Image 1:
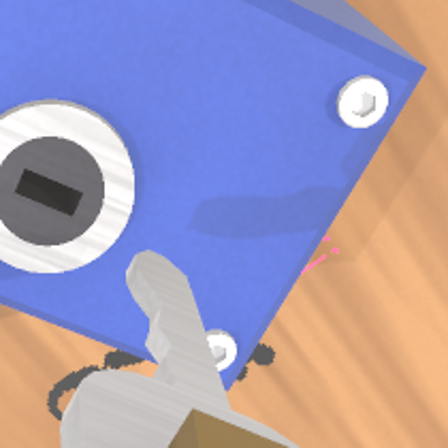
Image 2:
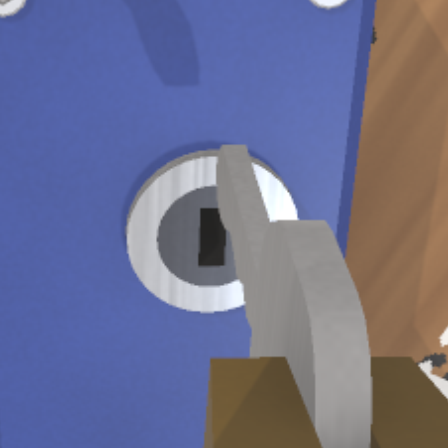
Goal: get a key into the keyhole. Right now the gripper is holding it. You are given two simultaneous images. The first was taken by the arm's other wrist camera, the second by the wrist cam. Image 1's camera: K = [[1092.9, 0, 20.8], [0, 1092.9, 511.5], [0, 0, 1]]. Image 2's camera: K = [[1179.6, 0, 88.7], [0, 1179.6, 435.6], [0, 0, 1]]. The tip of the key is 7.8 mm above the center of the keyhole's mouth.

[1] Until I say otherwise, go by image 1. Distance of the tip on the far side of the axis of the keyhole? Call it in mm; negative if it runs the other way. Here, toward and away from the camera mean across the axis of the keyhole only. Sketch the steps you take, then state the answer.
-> Image 1: tip at (151, 262), keyhole at (48, 192)
Image 2: tip at (228, 163), keyhole at (212, 237)
Let g be the gap along the axis, d the offset away from image 1's camera, and s the offset to the right in image 1
s ≈ 9.6 mm
In image 1 it looks 8.5 mm out along the axis: 0.34 g + 0.93 d - 0.1 s = 8.5
In image 2 it looks -6.8 mm out along the axis: 0.46 g - 0.34 d - 0.82 s = -6.8
Solving: g = 7.8 mm, d = 7.3 mm
Answer: 7.3
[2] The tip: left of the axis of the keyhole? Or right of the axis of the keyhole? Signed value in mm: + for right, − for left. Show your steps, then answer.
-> Tip at (151, 262), keyhole at (48, 192)
Gap along the axis ≈ 7.8 mm
Pushed straight in, it lands at (143, 234)
Its miss has a component of 85.1 px right
Scale that way ≈ 8.89 px/mm
Offset = 85.1 / 8.89 = 9.6 mm
Answer: 9.6
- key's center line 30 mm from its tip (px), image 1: (190, 401)
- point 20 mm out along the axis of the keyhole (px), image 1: (56, 265)
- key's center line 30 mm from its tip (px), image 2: (269, 314)
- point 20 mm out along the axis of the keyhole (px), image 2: (233, 329)
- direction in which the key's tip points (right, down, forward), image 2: [-0.02, -0.59, 0.81]
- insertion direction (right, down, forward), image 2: [-0.02, -0.59, 0.81]
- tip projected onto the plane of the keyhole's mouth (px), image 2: (219, 134)
